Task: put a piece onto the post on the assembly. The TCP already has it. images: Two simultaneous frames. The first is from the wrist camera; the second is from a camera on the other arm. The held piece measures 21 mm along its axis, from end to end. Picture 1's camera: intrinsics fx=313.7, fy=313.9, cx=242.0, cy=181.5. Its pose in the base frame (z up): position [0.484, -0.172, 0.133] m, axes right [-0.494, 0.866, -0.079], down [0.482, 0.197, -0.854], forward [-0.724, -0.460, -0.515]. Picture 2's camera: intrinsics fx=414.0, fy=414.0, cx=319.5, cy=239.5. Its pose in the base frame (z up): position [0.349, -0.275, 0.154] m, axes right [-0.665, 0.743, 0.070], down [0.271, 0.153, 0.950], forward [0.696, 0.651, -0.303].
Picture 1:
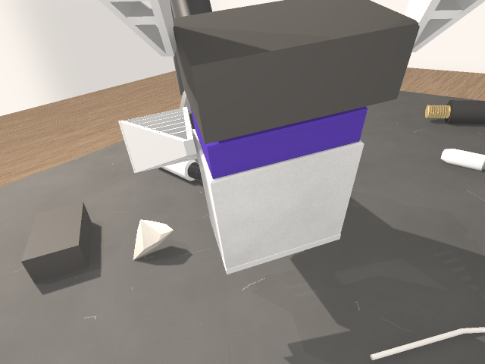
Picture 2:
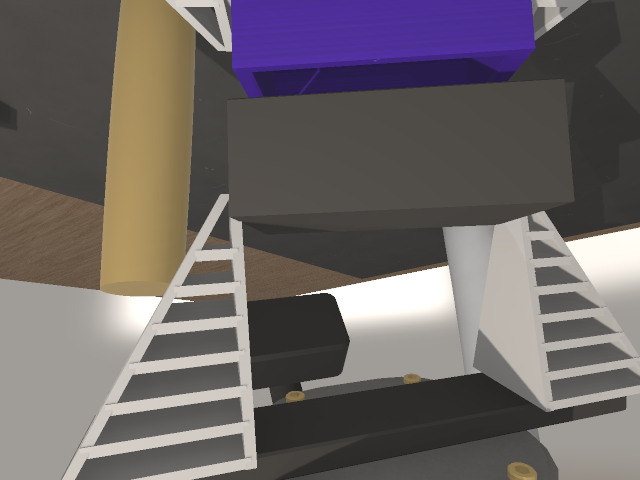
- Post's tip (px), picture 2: [374, 94]
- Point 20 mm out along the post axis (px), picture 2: [379, 191]
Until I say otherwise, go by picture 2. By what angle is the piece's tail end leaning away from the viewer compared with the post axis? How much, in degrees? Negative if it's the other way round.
0
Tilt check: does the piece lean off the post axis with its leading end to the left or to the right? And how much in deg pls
0°
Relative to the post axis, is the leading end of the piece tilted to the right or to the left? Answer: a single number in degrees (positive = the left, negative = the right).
0
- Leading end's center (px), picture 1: [282, 92]
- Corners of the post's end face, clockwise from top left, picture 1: [188, 98], [323, 70], [367, 108], [207, 146]
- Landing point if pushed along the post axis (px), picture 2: [381, 100]
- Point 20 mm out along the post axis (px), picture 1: [274, 40]
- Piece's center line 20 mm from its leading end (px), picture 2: [387, 217]
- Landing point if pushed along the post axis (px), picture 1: [281, 106]
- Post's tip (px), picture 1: [273, 103]
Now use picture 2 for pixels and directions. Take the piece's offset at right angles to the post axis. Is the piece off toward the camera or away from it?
away
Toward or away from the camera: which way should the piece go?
Toward the camera
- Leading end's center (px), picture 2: [382, 123]
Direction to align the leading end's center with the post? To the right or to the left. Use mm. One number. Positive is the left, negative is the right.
1.3
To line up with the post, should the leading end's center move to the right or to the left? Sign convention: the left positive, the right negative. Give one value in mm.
1.3
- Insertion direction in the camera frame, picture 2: [-0.04, -1.00, 0.08]
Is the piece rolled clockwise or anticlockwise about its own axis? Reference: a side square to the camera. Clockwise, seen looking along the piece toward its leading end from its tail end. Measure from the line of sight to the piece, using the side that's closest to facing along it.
Clockwise
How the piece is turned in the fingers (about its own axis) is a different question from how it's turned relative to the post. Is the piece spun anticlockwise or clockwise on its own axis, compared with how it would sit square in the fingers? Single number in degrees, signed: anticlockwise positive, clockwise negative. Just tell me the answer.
18
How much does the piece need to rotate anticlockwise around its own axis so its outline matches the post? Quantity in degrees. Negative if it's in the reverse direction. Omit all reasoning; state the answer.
0
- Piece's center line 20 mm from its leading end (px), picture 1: [284, 23]
